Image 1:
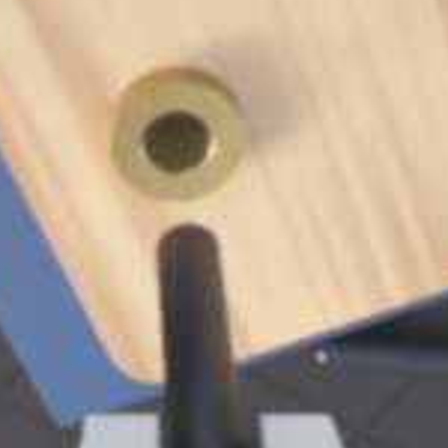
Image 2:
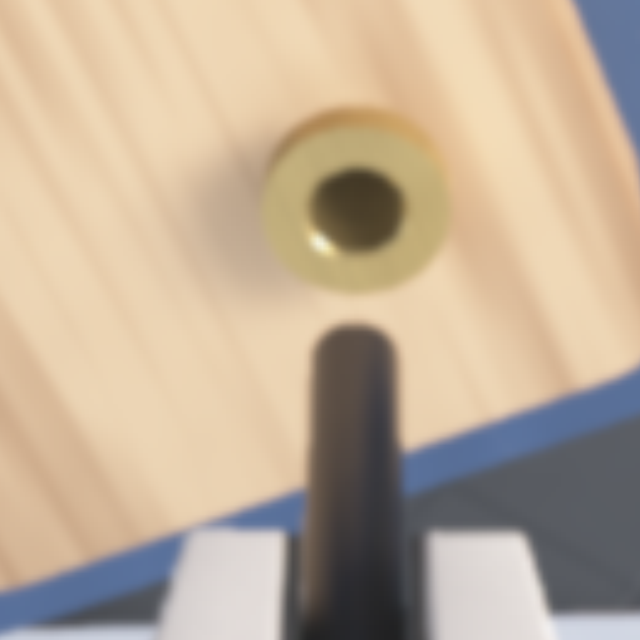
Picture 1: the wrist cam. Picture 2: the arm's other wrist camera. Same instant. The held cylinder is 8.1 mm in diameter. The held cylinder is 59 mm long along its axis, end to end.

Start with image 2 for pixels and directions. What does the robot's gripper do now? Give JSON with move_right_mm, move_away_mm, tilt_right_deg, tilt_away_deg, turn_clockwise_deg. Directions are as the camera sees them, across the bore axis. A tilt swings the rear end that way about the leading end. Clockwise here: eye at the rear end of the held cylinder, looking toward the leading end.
{"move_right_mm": 0.0, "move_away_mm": -0.4, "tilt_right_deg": 0, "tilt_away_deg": 0, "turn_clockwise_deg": 0}
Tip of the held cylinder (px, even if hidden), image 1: (187, 246)
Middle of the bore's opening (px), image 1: (177, 144)
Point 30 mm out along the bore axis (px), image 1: (189, 266)
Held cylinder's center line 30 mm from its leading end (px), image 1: (201, 398)
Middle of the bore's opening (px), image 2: (356, 213)
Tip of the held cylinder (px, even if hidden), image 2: (354, 354)
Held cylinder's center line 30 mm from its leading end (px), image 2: (353, 552)
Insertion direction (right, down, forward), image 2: [0.01, -0.52, 0.85]
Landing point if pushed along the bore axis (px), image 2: (356, 217)
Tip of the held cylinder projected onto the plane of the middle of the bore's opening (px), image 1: (177, 141)

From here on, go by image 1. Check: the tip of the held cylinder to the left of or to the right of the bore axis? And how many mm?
Right, 0.1 mm
